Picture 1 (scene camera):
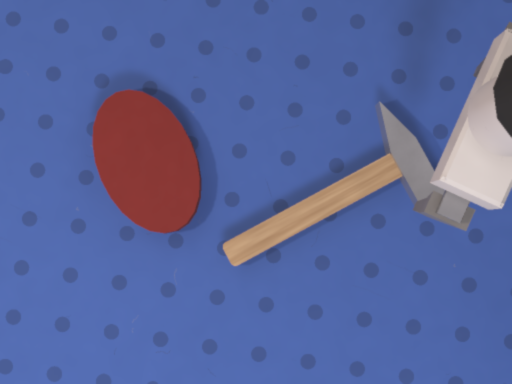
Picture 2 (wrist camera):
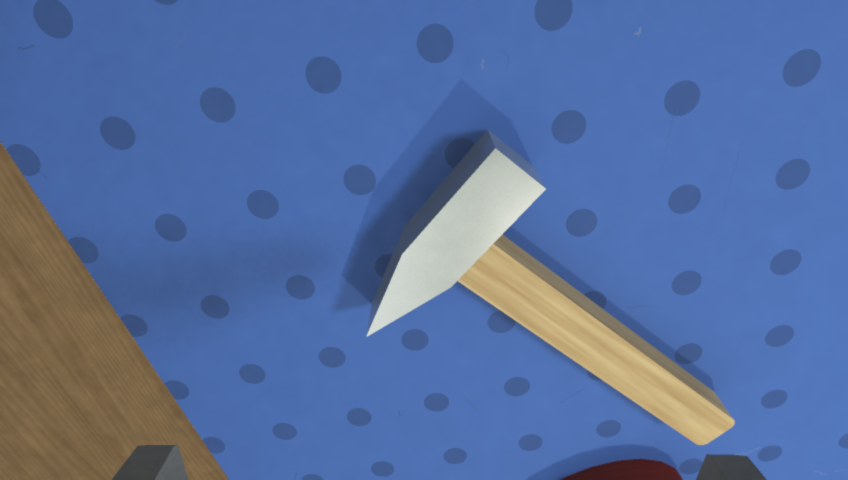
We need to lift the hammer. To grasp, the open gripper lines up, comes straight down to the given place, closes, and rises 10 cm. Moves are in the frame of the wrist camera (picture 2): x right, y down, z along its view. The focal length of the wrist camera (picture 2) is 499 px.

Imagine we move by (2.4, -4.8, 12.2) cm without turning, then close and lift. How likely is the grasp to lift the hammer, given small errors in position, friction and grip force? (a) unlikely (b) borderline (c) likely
c

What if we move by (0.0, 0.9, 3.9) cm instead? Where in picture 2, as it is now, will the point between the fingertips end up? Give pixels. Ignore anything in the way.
(437, 435)

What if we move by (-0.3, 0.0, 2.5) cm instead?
(427, 423)
